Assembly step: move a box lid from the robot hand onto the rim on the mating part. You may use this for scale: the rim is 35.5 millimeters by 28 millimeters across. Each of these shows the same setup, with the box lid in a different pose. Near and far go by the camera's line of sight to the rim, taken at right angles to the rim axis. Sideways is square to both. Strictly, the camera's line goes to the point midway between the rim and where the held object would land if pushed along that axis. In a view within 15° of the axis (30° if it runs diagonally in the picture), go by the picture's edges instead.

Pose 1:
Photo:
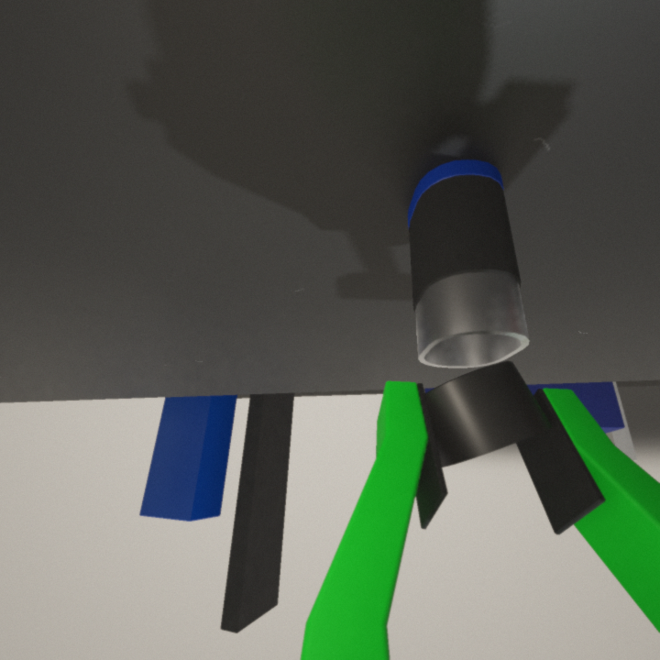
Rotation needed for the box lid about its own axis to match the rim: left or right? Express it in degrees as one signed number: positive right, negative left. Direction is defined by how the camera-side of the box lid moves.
0.0
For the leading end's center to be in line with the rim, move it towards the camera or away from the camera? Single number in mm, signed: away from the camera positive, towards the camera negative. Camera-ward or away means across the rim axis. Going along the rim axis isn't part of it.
-10.1
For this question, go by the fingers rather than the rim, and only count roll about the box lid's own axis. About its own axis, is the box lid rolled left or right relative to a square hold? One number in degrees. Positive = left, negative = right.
0.8

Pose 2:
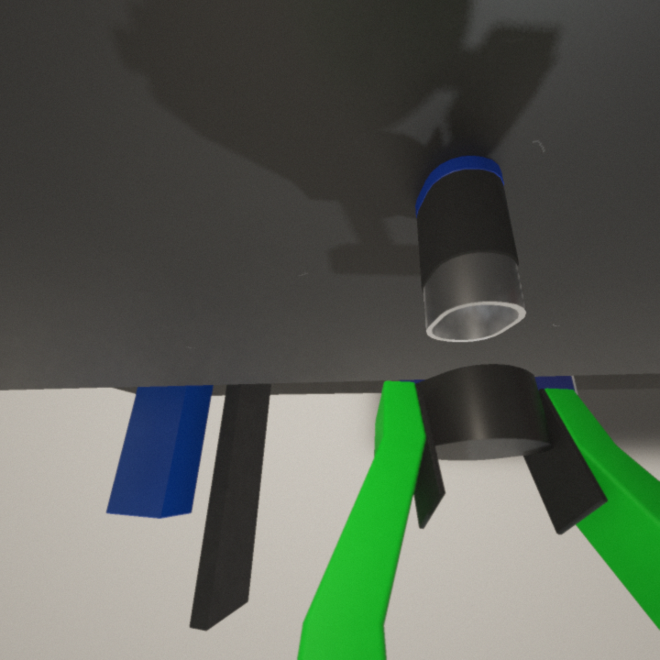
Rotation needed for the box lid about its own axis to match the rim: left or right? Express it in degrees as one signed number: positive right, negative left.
-25.8
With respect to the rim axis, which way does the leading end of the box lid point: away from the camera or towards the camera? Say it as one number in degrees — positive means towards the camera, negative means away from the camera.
-6.0
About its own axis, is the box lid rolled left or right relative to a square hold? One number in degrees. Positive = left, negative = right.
-30.2

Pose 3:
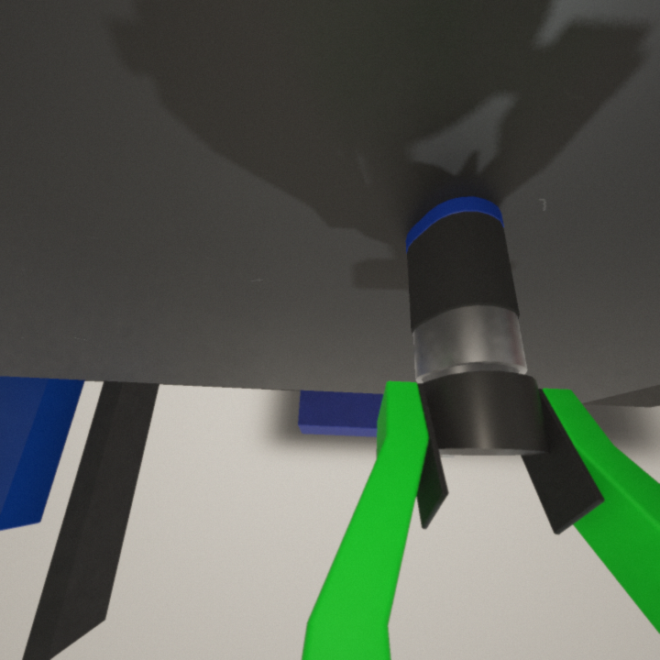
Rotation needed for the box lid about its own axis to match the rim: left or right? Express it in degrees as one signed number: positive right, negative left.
2.0
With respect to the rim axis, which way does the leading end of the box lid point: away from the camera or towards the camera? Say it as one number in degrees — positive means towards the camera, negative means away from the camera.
-0.1
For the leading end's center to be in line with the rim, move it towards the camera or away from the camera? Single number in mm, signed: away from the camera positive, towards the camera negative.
0.0
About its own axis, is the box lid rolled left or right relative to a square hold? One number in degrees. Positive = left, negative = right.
-20.0

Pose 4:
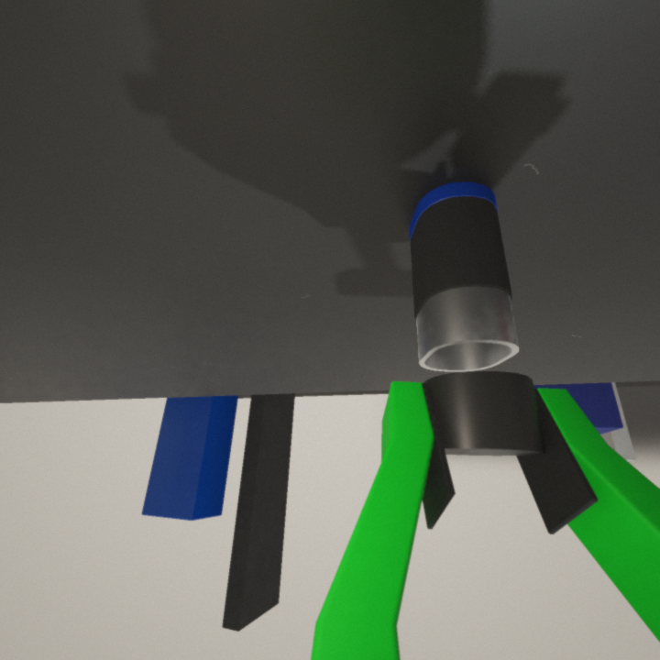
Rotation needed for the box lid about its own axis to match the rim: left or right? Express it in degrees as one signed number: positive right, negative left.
0.0
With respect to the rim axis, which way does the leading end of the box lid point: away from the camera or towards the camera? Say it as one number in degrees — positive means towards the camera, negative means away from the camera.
0.0
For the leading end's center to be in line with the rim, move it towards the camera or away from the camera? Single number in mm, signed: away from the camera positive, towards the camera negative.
0.0
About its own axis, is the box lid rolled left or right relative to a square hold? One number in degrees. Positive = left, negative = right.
0.0

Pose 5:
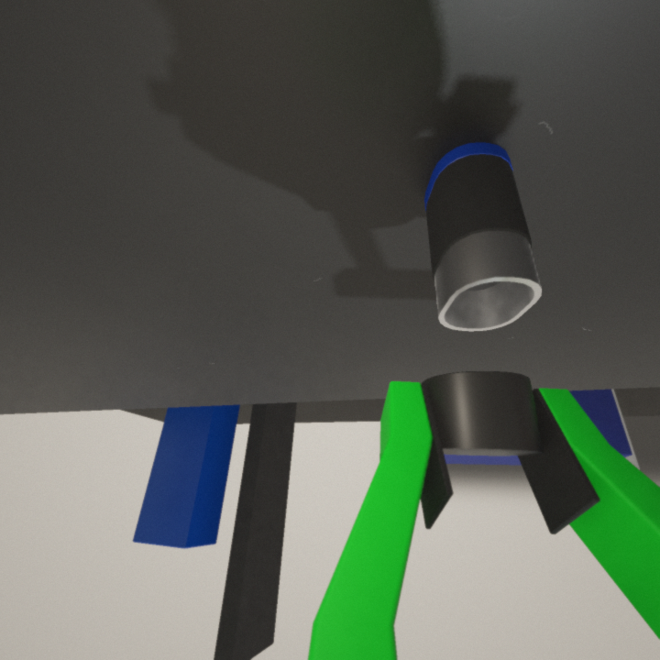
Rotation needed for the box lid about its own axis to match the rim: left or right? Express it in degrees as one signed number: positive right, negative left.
7.1
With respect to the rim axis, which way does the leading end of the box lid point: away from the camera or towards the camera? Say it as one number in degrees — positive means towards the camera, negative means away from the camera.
4.4
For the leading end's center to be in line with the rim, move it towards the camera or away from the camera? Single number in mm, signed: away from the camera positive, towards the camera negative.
-5.6
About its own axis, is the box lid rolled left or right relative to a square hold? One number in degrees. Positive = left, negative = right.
7.1

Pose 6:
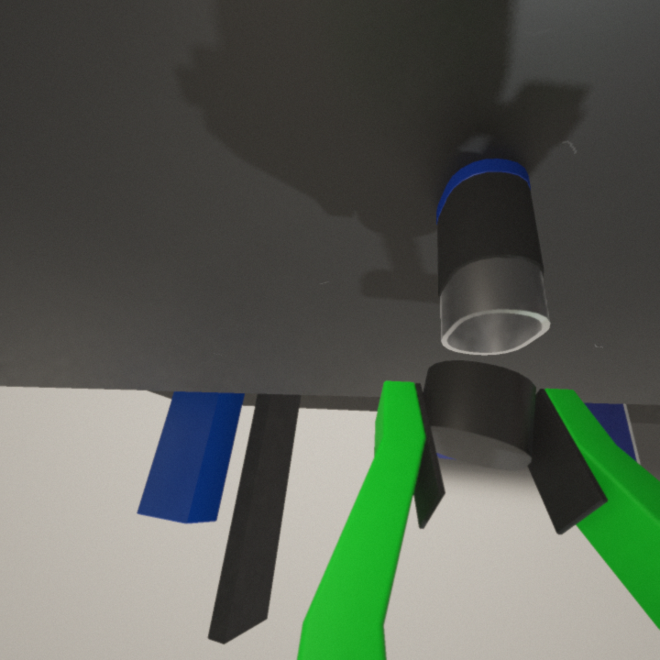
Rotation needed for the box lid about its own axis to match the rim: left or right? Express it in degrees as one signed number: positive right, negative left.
19.6
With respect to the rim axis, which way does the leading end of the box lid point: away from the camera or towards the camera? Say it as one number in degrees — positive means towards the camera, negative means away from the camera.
-6.5
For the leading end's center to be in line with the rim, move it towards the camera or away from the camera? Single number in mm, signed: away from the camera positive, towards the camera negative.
-6.6
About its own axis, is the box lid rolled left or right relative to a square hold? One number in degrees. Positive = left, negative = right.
19.3

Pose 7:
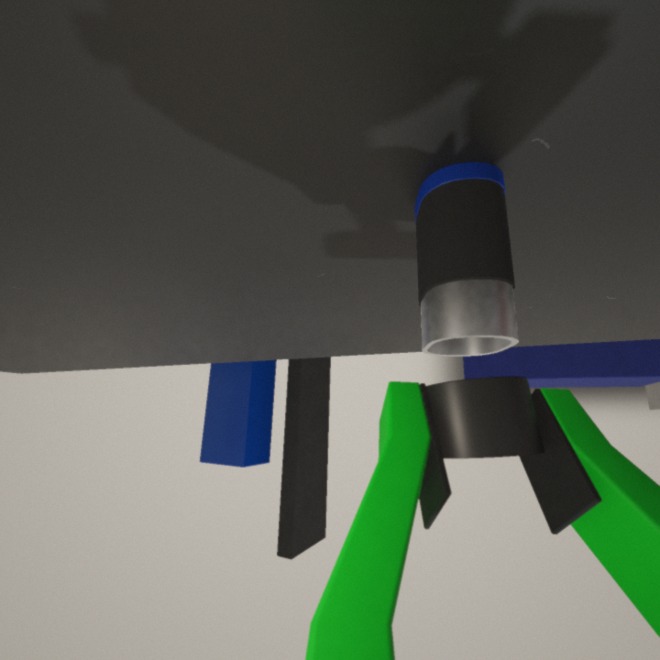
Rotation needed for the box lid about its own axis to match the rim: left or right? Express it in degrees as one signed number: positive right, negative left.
0.5
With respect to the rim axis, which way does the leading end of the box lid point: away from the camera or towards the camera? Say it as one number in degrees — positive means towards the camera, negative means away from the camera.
-0.9
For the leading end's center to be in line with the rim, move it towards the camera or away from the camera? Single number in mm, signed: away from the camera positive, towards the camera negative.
3.1
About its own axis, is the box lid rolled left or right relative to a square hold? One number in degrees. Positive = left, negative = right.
6.9

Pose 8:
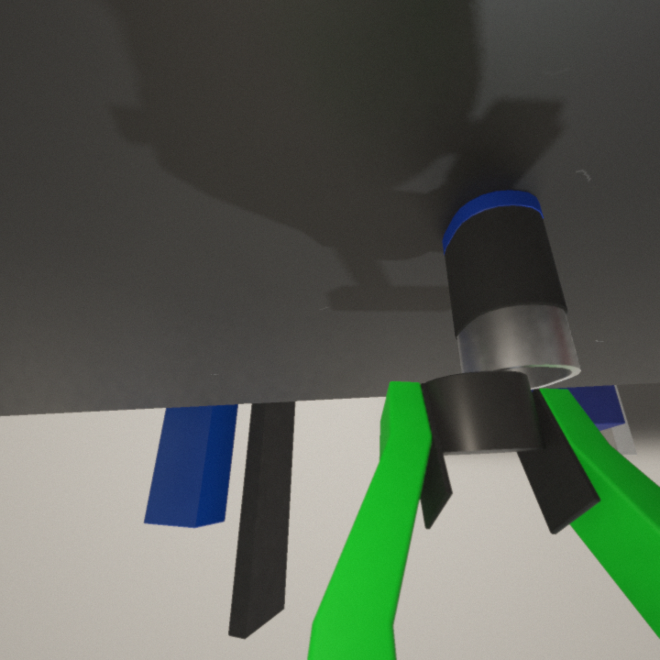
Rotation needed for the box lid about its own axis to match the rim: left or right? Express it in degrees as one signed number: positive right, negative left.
4.4
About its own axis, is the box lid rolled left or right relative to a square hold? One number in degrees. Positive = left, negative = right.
4.4
